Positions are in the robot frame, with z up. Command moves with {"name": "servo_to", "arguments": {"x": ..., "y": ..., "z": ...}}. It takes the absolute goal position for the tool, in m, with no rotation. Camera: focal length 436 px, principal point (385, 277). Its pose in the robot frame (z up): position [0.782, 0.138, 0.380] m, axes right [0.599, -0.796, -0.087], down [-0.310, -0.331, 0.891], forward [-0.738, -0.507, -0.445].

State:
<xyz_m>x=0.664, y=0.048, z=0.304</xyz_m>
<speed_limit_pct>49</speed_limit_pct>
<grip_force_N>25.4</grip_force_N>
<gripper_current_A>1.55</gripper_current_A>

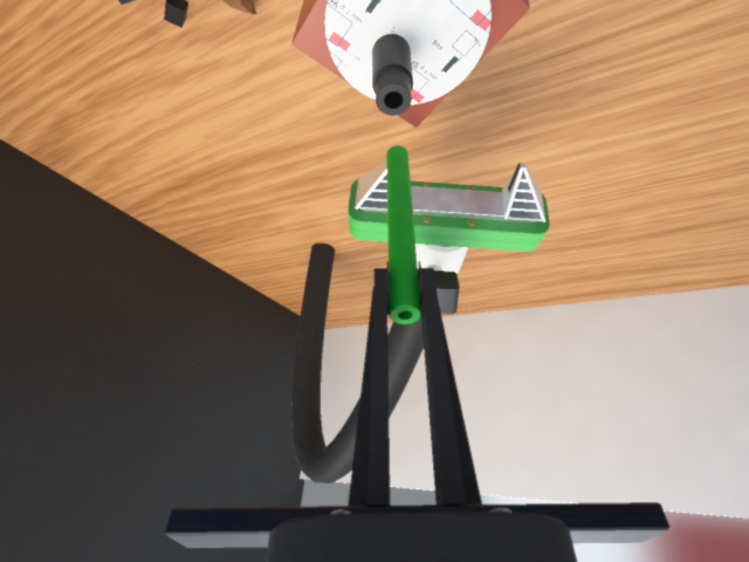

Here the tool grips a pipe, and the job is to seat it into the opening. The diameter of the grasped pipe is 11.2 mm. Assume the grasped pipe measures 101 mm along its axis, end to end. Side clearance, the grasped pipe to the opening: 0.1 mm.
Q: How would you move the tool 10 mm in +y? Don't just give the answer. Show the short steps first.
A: Now at x=0.664, y=0.048, z=0.304
Move by x=0.000, y=0.010, z=0.000
x: 0.664 + 0.000 = 0.664
y: 0.048 + 0.010 = 0.058
z: 0.304 + 0.000 = 0.304
Final answer: {"name": "servo_to", "arguments": {"x": 0.664, "y": 0.058, "z": 0.304}}

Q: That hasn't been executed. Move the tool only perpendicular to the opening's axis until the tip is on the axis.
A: {"name": "servo_to", "arguments": {"x": 0.660, "y": 0.045, "z": 0.305}}
